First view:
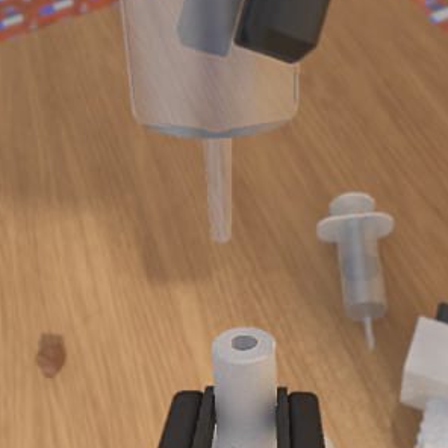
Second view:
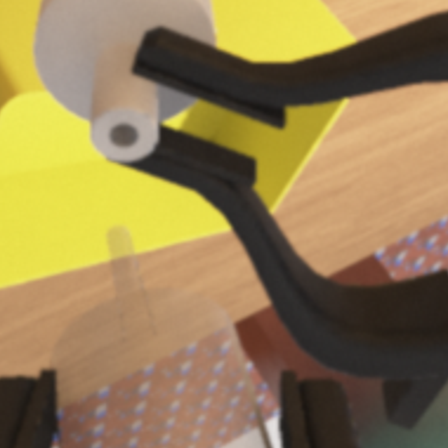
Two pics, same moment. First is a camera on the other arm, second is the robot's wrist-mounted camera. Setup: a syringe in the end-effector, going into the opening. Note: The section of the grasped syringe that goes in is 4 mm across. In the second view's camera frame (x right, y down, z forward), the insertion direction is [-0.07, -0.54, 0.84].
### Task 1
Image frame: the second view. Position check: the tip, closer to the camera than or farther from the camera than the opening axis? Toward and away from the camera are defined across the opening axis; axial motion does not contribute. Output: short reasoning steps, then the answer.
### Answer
The second view: tip at [117, 233], opening at [123, 135]
The first view: tip at [221, 236], opening at [243, 342]
Let g be the gap along the axis, d the offset away from the second view's camera, and s the offset to the right in the second view
s ≈ -0.5 mm
In the second view it looks 13.4 mm out along the axis: 0.58 g + 0.82 d = 13.4
In the first view it looks 16.0 mm out along the axis: 0.84 g - 0.13 d - 0.52 s = 16.0
Solving: g = 19.2 mm, d = 2.8 mm
Answer: farther
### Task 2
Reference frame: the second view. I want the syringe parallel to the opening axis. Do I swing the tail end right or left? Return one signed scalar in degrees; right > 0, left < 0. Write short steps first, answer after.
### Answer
Tip at [117, 233]
30 mm back along its center line: [157, 417]
If it were straight, that would be at [112, 416]
The difference has a component of 46.1 px right
At about 9.08 px/mm, that's 46.1 / 9.08 = 5.1 mm
Its tail end leans asin(5.1 / 30) = 10° that way, so its tip points left
Answer: -10
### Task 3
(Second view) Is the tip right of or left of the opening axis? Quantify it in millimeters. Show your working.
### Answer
Tip at [117, 233], opening at [123, 135]
Gap along the axis ≈ 19.2 mm
Pushed straight in, it lands at [120, 150]
Its miss has a component of 3.0 px left
Scale that way ≈ 6.55 px/mm
Offset = 3.0 / 6.55 = 0.5 mm
Answer: 0.5 mm left
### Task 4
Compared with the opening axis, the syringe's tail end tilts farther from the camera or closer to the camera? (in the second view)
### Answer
farther
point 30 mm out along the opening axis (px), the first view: [237, 167]
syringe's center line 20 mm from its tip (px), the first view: [216, 114]
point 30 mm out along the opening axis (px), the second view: [120, 274]
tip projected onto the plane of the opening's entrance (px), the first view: [226, 344]
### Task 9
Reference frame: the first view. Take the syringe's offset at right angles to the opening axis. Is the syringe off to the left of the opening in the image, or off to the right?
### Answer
It's off to the left.
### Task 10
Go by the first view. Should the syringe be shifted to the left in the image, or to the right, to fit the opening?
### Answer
It should be shifted to the right.
